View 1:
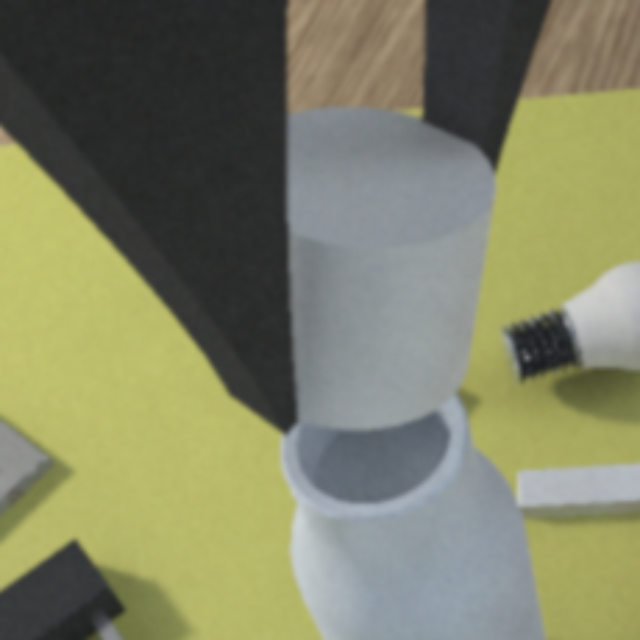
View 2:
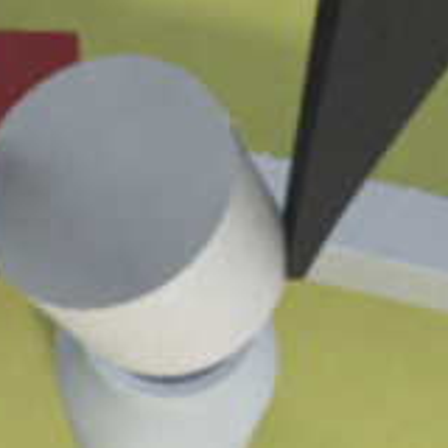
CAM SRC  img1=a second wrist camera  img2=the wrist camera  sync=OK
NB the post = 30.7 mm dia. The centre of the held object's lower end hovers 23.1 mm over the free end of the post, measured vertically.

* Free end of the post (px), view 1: (372, 436)
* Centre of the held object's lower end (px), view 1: (348, 349)
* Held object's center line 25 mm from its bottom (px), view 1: (360, 203)
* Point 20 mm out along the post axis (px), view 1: (347, 360)
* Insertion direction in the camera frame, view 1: [0.19, 0.61, 0.77]
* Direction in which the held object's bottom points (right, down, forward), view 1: [-0.07, 0.77, 0.64]
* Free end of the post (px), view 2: (169, 309)
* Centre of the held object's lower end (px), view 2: (172, 261)
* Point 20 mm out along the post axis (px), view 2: (172, 273)
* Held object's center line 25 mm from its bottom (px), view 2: (114, 194)
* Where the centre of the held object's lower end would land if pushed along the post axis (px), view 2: (169, 303)
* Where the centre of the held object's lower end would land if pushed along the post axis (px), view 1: (377, 439)
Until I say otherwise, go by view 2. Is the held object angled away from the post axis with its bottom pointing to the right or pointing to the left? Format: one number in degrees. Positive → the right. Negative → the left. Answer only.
+19.1
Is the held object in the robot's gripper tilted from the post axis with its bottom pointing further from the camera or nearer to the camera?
Nearer
